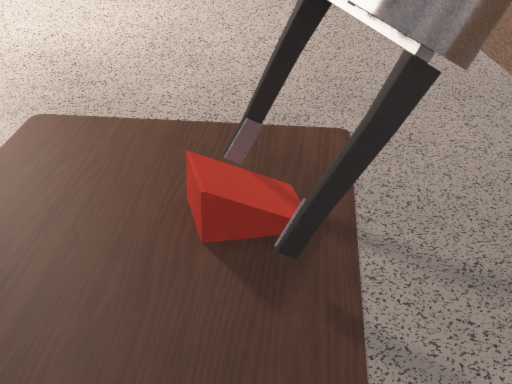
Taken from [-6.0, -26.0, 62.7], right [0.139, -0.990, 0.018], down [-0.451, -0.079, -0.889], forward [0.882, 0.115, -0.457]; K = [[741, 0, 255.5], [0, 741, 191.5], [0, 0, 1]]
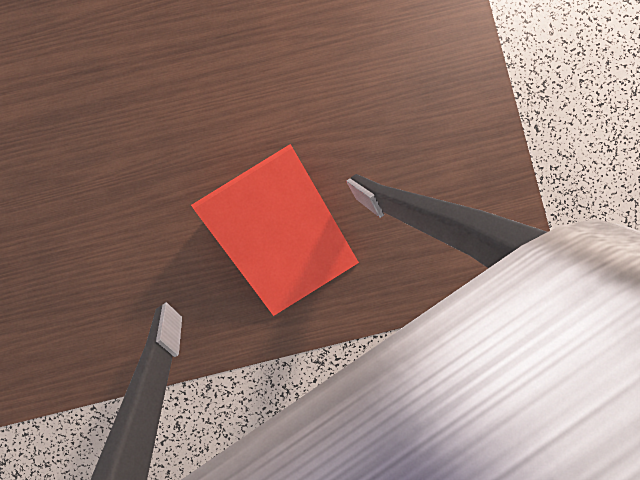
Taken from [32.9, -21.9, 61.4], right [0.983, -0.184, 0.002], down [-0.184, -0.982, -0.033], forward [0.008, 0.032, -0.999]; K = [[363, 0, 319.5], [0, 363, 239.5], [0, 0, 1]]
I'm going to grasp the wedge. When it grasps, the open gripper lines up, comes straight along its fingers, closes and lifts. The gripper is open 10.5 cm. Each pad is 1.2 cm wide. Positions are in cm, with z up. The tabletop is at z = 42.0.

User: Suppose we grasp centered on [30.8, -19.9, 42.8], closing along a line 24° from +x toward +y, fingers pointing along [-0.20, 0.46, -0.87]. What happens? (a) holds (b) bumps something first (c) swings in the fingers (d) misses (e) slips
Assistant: a
